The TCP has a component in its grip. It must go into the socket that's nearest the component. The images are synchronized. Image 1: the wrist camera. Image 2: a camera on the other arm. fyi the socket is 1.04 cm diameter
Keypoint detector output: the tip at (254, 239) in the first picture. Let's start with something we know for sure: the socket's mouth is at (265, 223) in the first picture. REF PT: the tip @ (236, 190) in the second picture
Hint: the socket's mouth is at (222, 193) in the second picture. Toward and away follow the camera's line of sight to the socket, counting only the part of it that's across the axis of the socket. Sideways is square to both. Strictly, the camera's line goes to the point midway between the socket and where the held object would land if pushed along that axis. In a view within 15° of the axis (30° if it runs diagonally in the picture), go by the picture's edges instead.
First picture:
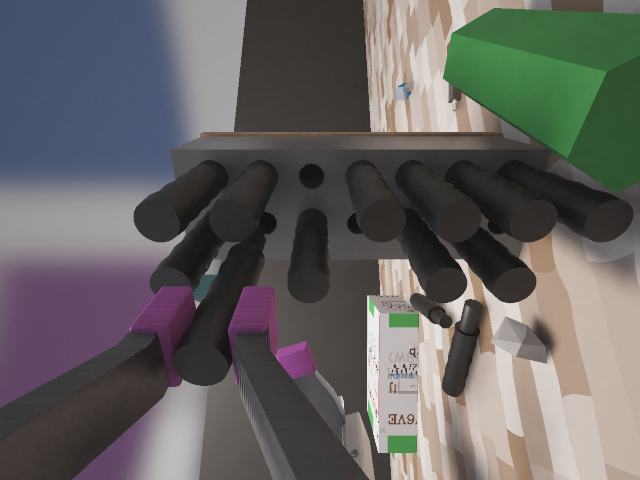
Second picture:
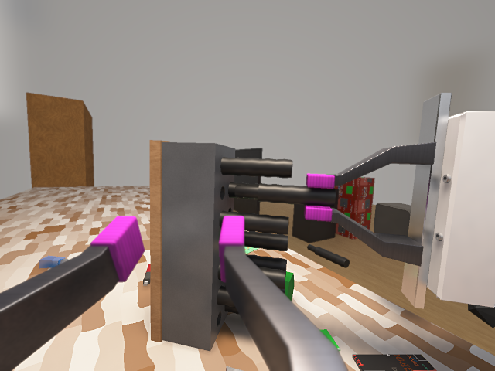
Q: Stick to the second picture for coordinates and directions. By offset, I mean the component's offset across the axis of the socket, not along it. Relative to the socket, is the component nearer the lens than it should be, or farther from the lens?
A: Nearer
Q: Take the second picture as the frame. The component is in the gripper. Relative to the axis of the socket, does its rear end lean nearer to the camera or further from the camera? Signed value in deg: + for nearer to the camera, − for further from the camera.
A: 0
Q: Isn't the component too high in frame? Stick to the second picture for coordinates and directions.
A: Yes
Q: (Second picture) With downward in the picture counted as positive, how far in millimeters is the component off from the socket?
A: -2.4 mm
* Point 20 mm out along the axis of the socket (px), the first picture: (257, 241)
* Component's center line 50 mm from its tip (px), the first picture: (223, 311)
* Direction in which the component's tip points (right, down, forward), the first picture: [0.00, -0.42, 0.91]
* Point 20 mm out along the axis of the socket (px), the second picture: (247, 194)
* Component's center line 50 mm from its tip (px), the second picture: (303, 195)
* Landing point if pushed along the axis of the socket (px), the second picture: (221, 189)
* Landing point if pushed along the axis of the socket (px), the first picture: (259, 228)
